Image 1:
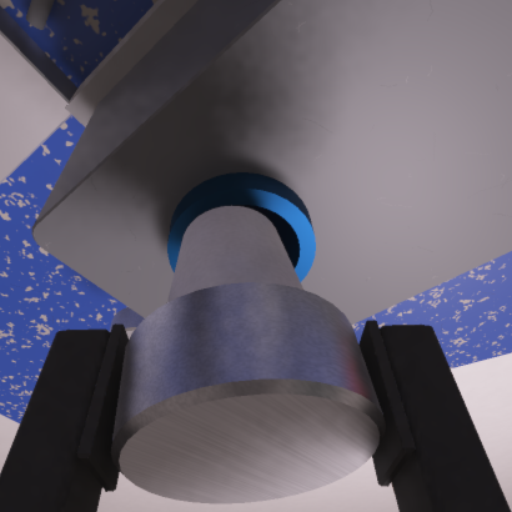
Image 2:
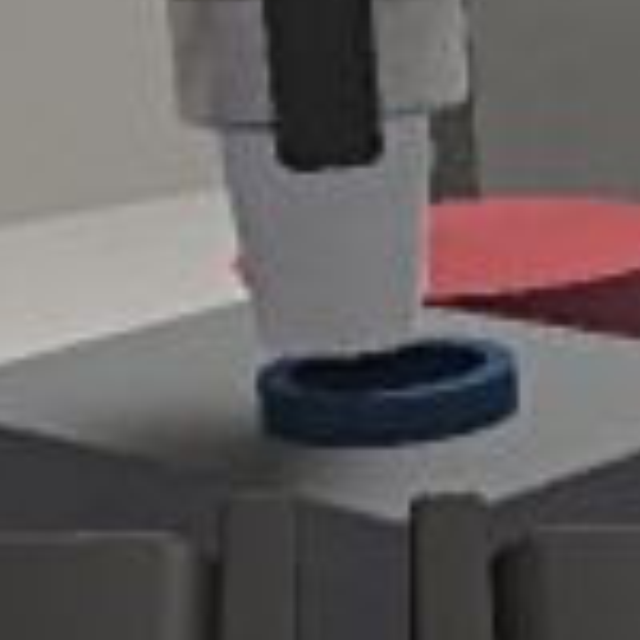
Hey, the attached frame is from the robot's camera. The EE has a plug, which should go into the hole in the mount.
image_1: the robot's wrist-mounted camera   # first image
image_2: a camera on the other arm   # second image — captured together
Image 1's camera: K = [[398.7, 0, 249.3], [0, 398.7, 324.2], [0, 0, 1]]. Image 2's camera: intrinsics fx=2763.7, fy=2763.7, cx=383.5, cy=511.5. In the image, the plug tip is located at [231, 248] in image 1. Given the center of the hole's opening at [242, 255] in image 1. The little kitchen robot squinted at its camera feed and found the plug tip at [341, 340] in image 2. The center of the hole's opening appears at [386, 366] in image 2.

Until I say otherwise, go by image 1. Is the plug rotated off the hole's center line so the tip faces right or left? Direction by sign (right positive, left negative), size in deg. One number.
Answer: -3
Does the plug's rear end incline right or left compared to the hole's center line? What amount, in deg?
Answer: right, 3 degrees
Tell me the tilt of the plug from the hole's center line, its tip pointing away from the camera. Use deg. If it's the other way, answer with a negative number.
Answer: 0
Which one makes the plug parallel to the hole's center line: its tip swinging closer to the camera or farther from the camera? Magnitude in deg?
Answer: 0 degrees
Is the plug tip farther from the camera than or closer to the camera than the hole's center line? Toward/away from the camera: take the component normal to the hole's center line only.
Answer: closer
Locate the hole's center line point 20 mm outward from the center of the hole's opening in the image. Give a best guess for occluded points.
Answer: [246, 329]
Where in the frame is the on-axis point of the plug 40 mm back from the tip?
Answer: [251, 451]
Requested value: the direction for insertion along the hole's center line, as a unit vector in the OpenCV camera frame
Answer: [-0.04, -0.75, 0.66]
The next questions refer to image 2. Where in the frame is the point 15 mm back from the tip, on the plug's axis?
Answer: [331, 210]
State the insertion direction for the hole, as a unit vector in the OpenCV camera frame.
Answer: [0.08, 0.95, 0.29]
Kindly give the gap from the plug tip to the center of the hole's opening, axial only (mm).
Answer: 4 mm
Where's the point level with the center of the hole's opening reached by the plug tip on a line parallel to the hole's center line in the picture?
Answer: [344, 374]
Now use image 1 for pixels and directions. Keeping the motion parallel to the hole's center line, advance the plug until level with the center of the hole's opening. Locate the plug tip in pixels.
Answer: [230, 235]
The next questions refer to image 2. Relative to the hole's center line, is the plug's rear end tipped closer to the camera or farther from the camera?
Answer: farther
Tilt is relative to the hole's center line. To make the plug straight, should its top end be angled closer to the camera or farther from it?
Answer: It should be angled closer to the camera.
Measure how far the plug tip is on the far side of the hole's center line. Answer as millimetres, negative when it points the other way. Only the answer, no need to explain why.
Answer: -3
